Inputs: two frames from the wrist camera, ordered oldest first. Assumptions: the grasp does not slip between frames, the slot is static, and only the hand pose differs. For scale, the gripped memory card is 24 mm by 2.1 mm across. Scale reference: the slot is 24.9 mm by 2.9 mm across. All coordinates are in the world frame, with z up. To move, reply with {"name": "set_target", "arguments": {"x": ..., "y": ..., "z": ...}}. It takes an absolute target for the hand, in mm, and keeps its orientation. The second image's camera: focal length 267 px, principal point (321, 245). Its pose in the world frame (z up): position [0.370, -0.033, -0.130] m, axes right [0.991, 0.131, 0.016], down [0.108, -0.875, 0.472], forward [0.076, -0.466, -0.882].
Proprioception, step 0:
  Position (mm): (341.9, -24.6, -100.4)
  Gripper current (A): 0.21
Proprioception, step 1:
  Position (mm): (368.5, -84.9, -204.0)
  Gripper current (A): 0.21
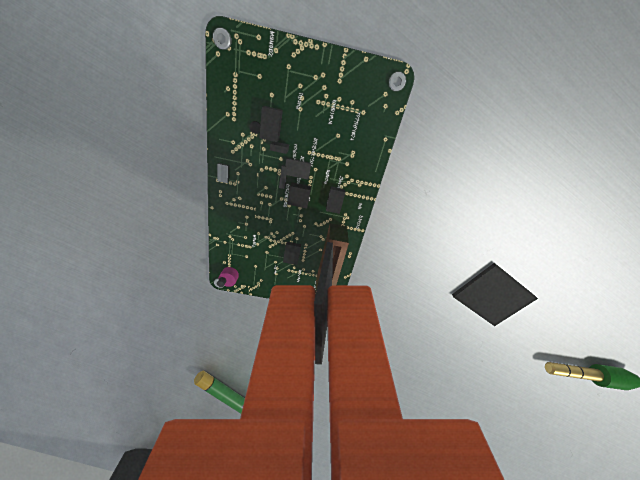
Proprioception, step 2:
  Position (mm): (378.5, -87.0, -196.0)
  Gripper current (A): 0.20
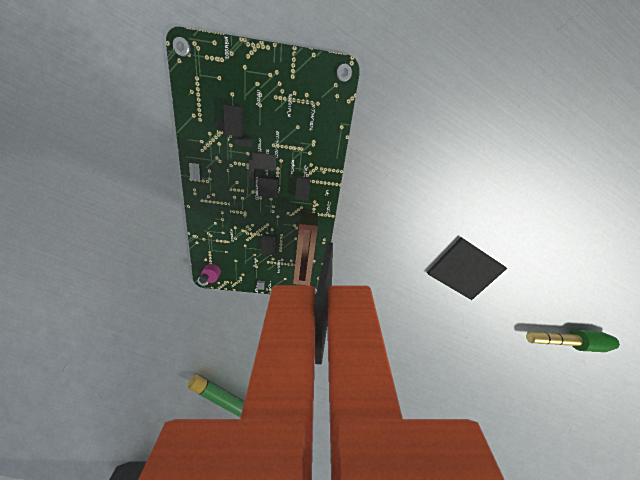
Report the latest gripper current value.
0.20 A
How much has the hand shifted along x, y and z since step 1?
(10.0, -2.1, 8.0)
